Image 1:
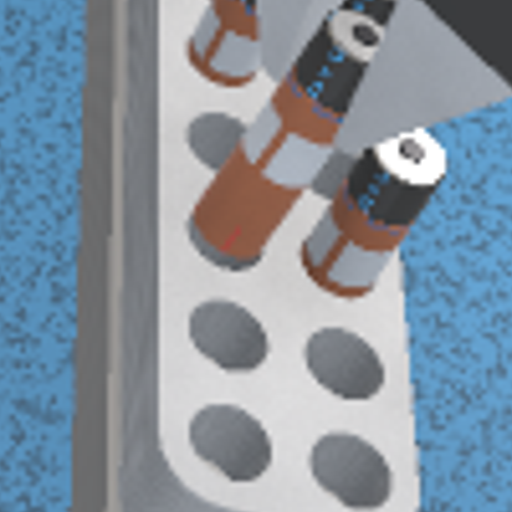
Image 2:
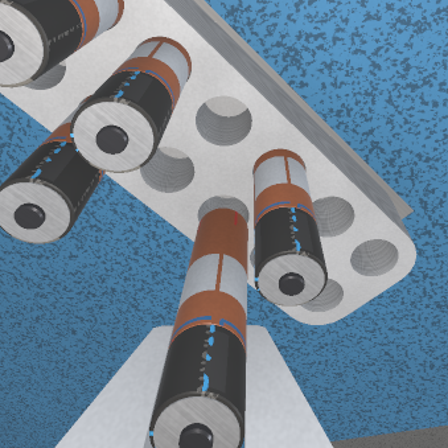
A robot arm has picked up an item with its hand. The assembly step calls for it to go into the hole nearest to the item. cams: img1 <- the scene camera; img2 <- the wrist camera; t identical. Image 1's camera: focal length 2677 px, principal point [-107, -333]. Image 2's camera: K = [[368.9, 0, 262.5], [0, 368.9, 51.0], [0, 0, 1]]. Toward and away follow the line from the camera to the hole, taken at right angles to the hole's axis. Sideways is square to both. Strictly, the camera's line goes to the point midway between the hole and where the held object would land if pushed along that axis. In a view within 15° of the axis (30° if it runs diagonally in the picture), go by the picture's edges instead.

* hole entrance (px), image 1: [226, 236]
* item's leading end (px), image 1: [226, 229]
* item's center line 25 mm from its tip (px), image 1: [293, 135]
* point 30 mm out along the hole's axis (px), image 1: [286, 135]
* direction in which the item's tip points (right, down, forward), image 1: [-0.41, 0.77, 0.50]
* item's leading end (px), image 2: [223, 230]
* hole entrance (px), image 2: [223, 216]
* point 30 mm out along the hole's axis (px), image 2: [213, 320]
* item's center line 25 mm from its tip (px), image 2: [214, 301]
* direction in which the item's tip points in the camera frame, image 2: [-0.03, -0.13, 0.99]
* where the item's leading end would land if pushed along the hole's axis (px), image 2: [224, 221]
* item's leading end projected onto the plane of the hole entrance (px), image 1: [220, 240]
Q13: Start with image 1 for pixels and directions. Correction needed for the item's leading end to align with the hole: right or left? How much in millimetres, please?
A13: 0.5 mm right
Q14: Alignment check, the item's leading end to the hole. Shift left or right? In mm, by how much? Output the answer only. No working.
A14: 0.5 mm right
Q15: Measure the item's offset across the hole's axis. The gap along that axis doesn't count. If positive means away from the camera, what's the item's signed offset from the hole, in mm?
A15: -1.8 mm
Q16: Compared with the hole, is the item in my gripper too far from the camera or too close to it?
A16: It's too close to the camera.
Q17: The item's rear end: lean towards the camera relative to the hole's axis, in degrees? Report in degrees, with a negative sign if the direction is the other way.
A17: -11
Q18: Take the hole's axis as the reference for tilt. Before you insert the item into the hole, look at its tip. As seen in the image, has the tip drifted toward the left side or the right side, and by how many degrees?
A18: The left side, 4 degrees
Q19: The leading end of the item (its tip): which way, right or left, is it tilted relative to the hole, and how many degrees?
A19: Left, 4°
